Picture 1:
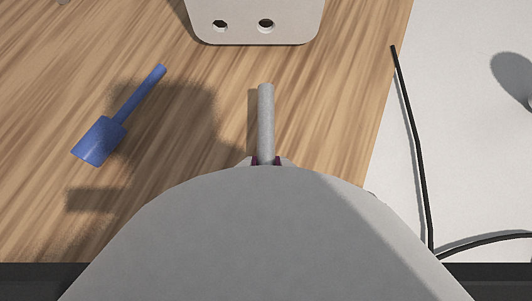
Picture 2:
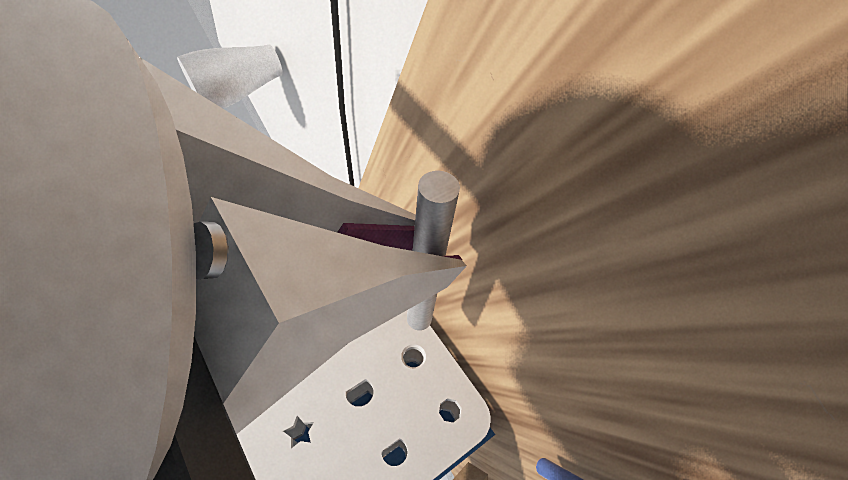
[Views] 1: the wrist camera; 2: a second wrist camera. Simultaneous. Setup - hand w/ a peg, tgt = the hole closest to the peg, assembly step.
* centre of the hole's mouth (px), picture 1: [266, 26]
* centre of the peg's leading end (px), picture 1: [265, 87]
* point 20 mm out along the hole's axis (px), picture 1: [266, 54]
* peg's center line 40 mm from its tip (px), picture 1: [265, 161]
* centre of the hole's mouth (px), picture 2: [413, 356]
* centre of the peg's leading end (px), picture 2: [419, 318]
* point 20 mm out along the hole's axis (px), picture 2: [416, 340]
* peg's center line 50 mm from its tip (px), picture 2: [431, 239]
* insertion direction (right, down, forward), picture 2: [-0.07, 0.54, 0.84]
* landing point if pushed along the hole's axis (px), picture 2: [413, 356]
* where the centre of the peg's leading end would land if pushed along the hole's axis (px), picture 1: [265, 26]
